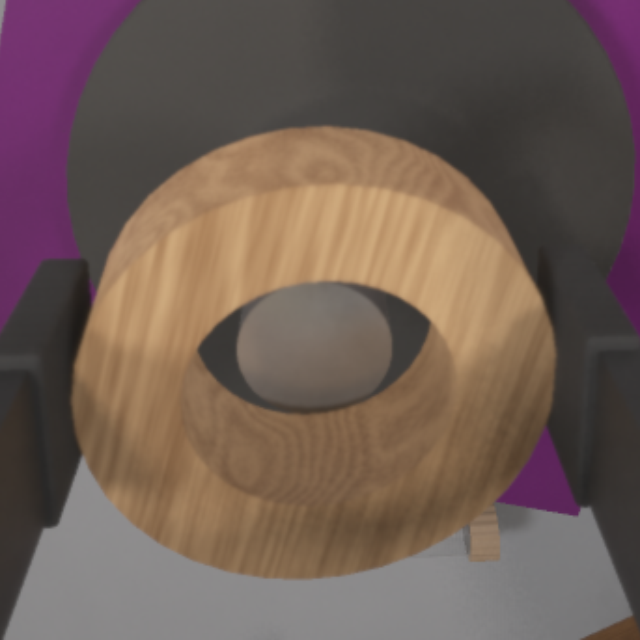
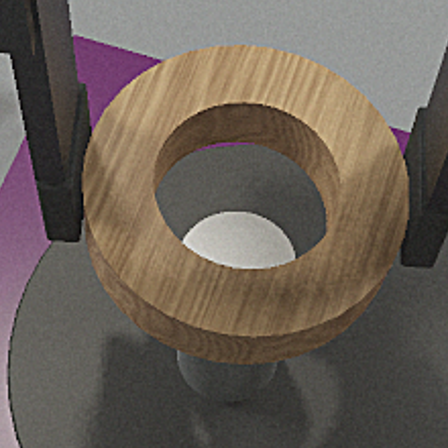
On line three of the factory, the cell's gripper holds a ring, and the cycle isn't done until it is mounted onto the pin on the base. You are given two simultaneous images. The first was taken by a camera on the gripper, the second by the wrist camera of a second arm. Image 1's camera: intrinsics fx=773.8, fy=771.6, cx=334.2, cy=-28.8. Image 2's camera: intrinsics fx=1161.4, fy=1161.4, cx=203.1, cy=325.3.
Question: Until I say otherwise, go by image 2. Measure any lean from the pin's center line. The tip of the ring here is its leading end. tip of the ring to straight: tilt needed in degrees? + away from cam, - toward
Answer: -3°
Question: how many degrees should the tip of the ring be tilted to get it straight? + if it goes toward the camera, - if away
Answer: +3°
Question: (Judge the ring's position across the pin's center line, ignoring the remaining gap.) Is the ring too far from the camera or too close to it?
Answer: Too far from the camera, by 8.4 mm.
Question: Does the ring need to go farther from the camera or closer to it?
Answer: Closer to the camera, by 8.4 mm.
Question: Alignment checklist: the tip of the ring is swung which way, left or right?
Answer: left
